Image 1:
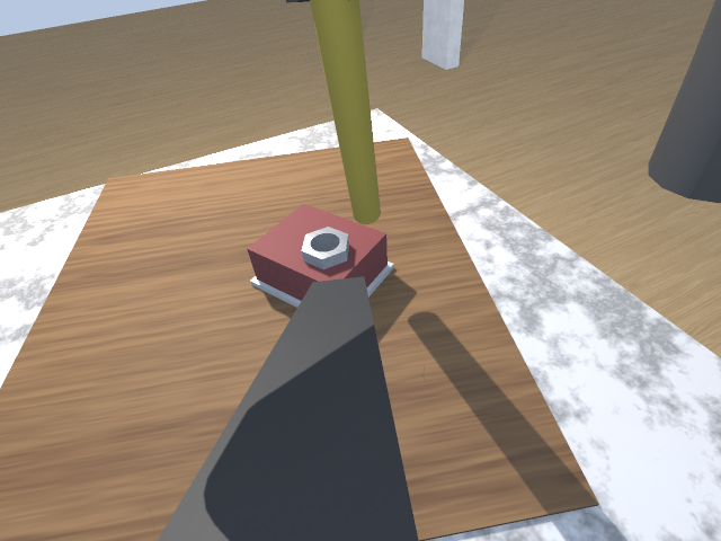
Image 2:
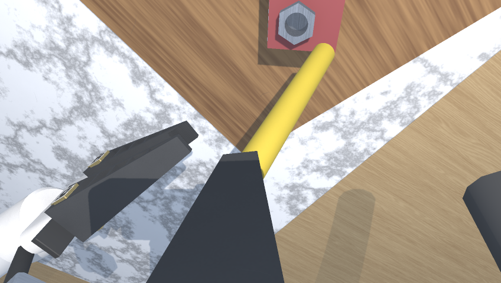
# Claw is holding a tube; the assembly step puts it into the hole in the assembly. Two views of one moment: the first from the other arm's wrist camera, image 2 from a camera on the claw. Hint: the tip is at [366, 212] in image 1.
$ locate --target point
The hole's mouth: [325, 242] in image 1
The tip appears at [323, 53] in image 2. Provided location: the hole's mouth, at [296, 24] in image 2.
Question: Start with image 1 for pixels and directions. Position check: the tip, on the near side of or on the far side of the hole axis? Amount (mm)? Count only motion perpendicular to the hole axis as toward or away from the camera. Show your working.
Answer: Image 1: tip at [366, 212], hole at [325, 242]
Image 2: tip at [323, 53], hole at [296, 24]
Let g be the gap along the axis, d the offset away from image 1's camera, and s the offset to the right in image 1
s ≈ 26.0 mm
In image 1 it looks 13.2 mm out along the axis: 0.78 g + 0.63 d - 0.04 s = 13.2
In image 2 it looks 16.6 mm out along the axis: 0.27 g - 0.66 d + 0.7 s = 16.6
Solving: g = 12.3 mm, d = 7.4 mm
Answer: far side, 7.4 mm
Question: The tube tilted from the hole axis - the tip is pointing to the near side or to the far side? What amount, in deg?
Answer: far side, 19 degrees
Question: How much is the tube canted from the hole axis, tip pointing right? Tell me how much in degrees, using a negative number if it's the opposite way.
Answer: 4
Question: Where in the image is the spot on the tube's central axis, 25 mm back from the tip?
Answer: [362, 185]
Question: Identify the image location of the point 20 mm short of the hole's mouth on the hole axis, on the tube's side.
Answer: [320, 214]
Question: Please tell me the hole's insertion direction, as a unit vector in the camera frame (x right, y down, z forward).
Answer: [0.07, 0.72, 0.69]
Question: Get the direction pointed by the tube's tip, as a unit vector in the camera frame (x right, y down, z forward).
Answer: [0.10, 0.45, 0.89]
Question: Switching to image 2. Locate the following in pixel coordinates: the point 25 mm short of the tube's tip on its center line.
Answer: [312, 70]
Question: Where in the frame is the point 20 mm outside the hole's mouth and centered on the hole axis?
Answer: [294, 33]
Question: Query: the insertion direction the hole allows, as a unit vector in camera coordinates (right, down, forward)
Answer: [0.16, -0.61, 0.77]
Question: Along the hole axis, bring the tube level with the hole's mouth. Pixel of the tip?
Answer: [323, 47]
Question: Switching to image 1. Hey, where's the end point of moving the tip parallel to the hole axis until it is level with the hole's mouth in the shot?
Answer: [367, 229]
